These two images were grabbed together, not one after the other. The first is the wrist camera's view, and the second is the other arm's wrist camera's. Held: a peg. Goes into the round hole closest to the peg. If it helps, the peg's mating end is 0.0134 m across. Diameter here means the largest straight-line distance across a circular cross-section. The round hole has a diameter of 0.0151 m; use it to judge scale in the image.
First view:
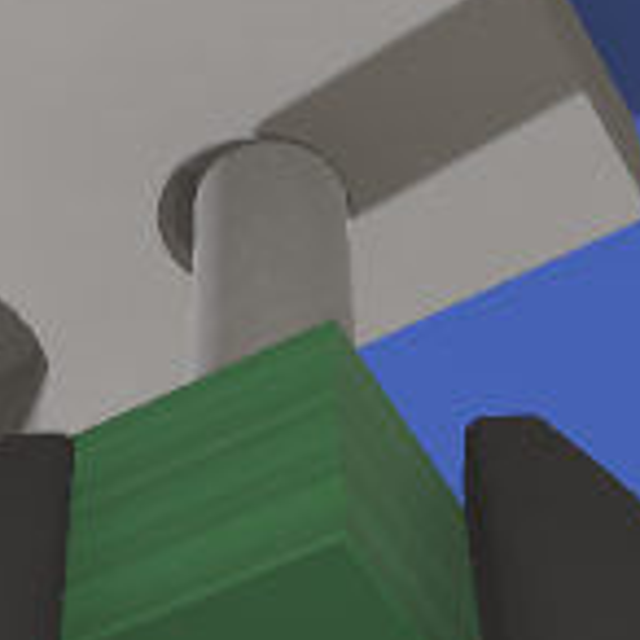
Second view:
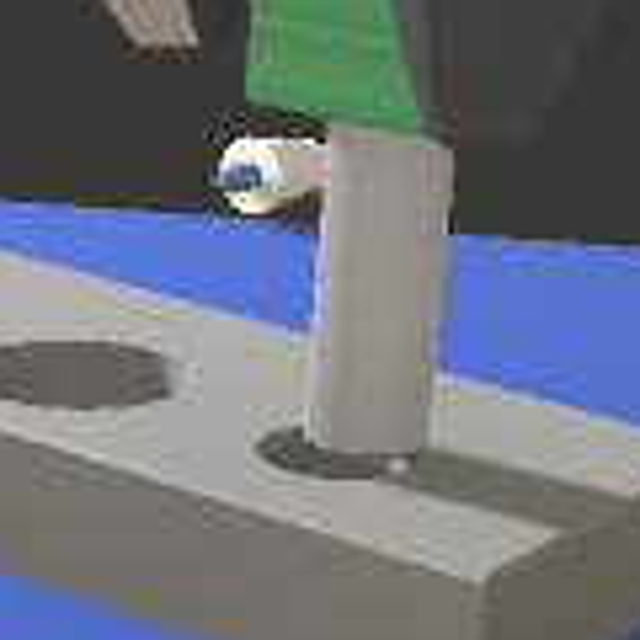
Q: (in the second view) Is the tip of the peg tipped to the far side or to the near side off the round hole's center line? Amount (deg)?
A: Near side, 1°
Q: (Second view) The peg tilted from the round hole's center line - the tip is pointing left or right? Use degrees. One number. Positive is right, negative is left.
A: 0
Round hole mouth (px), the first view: (255, 216)
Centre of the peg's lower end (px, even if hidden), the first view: (271, 199)
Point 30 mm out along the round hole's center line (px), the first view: (262, 430)
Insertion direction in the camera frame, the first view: [-0.01, -0.61, 0.79]
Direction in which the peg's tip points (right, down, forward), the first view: [0.01, -0.61, 0.79]
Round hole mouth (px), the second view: (337, 451)
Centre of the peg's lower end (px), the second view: (365, 443)
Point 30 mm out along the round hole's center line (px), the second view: (362, 183)
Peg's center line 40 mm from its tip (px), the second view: (396, 82)
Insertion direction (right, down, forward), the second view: [-0.12, 0.98, 0.17]
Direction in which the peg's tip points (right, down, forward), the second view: [-0.11, 0.98, 0.15]
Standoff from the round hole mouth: 1.1 mm
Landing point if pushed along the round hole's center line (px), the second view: (364, 453)
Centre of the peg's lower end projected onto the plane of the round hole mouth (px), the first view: (270, 192)
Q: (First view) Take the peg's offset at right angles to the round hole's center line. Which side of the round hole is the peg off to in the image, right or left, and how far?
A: Right, 1.5 mm
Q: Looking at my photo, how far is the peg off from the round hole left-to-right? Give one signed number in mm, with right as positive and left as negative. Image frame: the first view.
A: +1.5 mm
